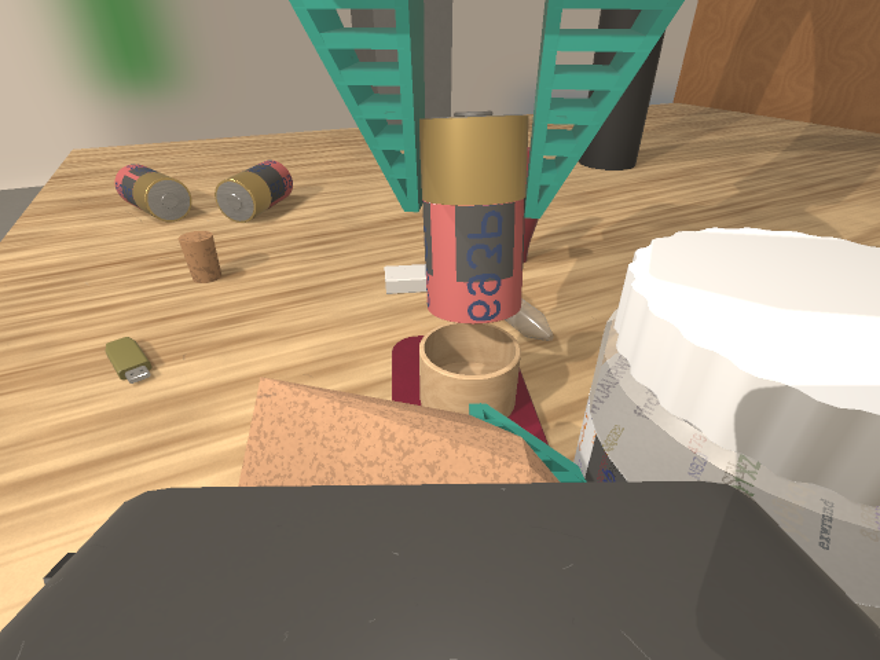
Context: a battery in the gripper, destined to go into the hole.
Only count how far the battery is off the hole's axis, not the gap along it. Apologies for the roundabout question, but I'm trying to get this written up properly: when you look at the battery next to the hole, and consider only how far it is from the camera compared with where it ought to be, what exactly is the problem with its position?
It's too far from the camera
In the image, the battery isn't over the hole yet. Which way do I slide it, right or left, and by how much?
Left, 0.8 mm
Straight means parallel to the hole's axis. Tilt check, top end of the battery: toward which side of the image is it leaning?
Left
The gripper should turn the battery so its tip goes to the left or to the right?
So the tip goes to the left.
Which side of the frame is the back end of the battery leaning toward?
Left
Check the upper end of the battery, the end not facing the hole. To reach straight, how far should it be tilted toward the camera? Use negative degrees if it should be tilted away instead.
9°
